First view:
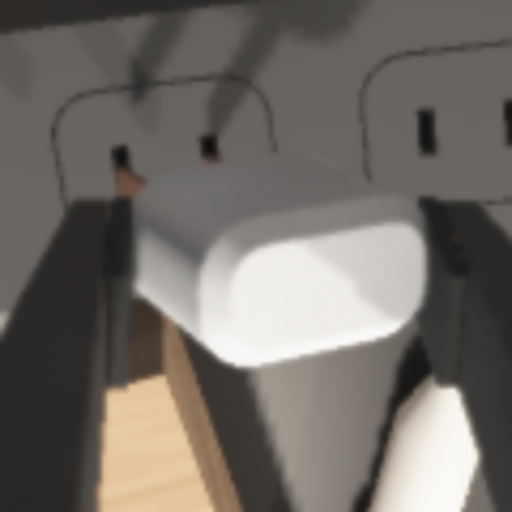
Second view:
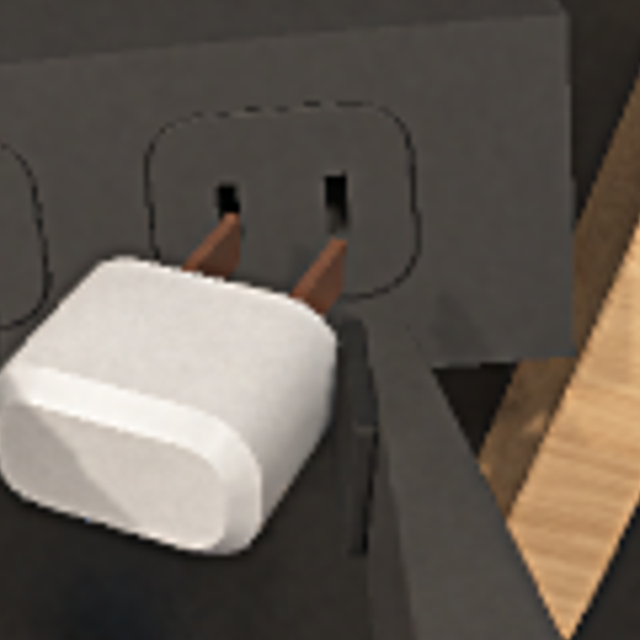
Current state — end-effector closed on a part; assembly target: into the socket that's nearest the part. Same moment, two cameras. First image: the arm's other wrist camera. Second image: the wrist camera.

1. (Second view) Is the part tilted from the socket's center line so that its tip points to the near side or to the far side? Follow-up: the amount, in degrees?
near side, 5°
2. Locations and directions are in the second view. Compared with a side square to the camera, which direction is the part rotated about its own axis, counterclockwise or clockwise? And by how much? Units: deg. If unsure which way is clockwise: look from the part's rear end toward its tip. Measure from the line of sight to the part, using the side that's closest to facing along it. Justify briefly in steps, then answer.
Across its tip, its midline runs from x=229, y=235 to x=346, y=263
Square to the camera, that would run from x=237, y=210 to x=336, y=288
So it's rolled about 31° counterclockwise
Answer: counterclockwise, 31°
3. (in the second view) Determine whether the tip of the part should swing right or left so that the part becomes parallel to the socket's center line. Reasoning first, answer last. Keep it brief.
Tip at x=287, y=249
30 mm back along its center line: x=174, y=391
If it were straight, that would be at x=298, y=373
The difference has a component of 125.8 px left
At about 9.99 px/mm, that's 125.8 / 9.99 = 12.6 mm
Its rear end leans asin(12.6 / 30) = 25° that way, so its tip points right
Answer: left
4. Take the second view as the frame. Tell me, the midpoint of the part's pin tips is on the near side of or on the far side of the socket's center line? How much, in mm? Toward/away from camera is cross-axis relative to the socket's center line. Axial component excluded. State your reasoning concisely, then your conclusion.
The second view: tip at x=287, y=249, socket at x=283, y=208
The first view: tip at x=165, y=183, socket at x=166, y=163
Let g be the gap along the axis, d the offset away from the second view's camera, and s the offset to the right in the second view
s ≈ 0.1 mm
In the second view it looks 4.6 mm out along the axis: 0.39 g + 0.92 d = 4.6
In the first view it looks 2.7 mm out along the axis: 0.4 g - 0.91 d + 0.11 s = 2.7
Solving: g = 9.2 mm, d = 1.1 mm
Answer: far side, 1.1 mm
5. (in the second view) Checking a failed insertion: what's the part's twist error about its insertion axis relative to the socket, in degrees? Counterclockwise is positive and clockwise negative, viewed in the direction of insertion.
-7°
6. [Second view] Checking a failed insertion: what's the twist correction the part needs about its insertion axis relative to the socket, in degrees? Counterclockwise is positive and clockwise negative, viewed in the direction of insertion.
7°
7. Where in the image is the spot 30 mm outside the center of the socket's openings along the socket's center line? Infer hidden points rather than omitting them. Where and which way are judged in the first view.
x=167, y=261
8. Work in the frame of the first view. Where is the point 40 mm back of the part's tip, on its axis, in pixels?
x=308, y=272
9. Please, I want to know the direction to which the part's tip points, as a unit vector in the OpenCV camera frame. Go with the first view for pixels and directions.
[-0.41, -0.27, 0.87]
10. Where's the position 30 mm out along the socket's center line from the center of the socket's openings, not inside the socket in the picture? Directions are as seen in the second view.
x=293, y=322
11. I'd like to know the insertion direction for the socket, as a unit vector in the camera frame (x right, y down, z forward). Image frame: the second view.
[0.09, -0.54, 0.84]
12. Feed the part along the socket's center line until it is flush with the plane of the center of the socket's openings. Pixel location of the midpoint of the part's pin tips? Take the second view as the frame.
x=284, y=217
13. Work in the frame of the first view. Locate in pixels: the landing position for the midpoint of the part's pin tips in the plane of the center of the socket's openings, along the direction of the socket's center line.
x=165, y=156
